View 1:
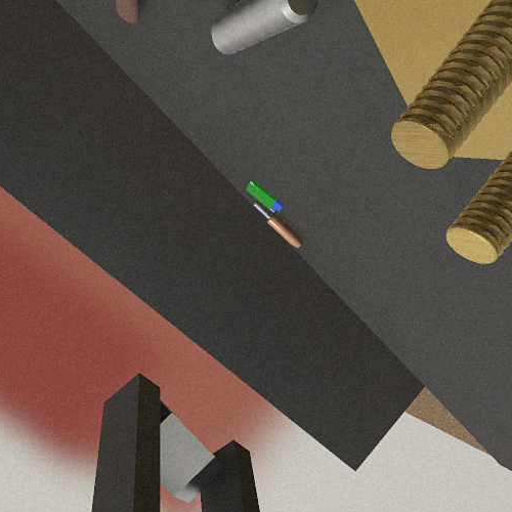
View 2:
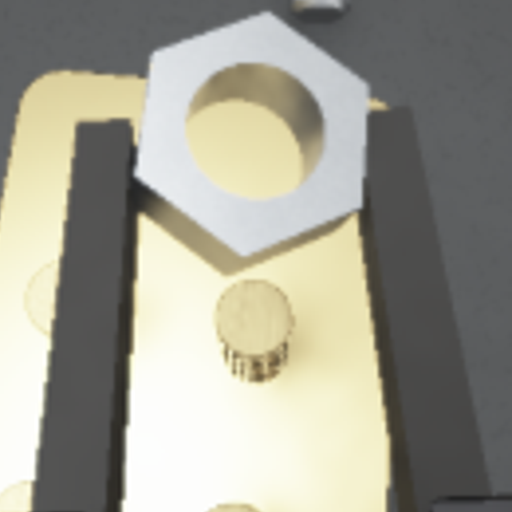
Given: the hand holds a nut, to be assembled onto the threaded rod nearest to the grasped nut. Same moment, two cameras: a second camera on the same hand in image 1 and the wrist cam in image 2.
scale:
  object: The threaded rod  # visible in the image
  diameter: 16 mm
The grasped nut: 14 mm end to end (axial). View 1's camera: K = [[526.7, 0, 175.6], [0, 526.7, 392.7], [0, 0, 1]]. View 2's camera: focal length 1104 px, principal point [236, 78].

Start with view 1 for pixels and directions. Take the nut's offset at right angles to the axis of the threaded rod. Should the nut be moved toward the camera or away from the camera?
toward the camera
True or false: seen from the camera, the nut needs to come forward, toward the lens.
True
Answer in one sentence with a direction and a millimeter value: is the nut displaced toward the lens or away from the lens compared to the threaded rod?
It is displaced 5.6 mm away from the lens.
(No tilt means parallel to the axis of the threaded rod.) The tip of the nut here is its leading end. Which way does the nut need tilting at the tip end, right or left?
Left
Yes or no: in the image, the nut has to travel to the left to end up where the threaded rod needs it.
No
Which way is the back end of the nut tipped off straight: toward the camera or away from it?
The back end is tipped toward the camera.
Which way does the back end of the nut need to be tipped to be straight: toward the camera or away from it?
The back end needs to be tipped away from the camera.
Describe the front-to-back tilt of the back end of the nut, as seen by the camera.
Leaning toward the camera
